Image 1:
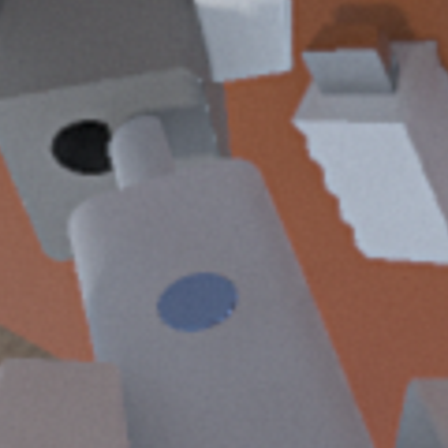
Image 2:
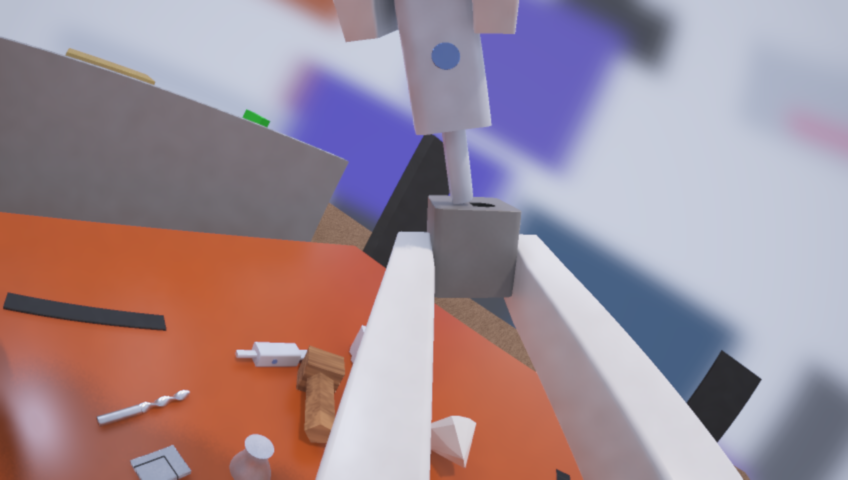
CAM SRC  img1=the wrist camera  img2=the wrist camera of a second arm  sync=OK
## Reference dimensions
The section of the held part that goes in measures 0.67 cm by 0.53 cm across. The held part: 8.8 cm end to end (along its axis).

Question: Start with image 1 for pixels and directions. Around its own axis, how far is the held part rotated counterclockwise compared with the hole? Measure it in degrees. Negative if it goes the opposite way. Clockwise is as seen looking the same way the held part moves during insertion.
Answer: -0.4
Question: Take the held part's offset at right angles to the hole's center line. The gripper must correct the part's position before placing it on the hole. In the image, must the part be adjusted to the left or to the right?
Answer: To the left
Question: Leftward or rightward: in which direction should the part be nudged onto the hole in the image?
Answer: Leftward
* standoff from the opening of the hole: 1 mm
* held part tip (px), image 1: [144, 144]
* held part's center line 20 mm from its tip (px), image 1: [186, 276]
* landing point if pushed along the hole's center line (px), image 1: [144, 135]
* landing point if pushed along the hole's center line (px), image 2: [459, 204]
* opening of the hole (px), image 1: [90, 148]
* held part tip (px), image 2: [459, 199]
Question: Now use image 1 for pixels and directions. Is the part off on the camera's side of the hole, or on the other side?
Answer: the camera's side
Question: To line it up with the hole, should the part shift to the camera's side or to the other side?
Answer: the other side
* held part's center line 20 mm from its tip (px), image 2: [449, 117]
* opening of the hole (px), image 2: [480, 204]
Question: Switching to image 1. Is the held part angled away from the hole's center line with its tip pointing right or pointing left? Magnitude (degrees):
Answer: 8.6° left
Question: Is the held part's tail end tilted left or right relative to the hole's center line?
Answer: right
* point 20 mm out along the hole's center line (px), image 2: [484, 123]
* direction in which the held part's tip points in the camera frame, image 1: [-0.14, -0.66, 0.74]
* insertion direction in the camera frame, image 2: [-0.04, 0.97, 0.25]
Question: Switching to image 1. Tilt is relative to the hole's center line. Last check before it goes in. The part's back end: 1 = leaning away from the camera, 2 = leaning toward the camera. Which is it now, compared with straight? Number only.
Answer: 2
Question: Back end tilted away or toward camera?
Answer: toward
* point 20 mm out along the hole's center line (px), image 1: [88, 314]
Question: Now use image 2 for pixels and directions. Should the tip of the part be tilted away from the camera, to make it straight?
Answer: No
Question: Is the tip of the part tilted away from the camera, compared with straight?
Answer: Yes
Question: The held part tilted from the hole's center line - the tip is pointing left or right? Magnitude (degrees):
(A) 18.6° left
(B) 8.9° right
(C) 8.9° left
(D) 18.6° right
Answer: B
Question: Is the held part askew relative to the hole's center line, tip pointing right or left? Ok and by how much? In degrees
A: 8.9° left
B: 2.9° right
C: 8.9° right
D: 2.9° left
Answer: C
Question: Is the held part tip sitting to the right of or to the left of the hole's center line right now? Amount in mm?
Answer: 5 mm left
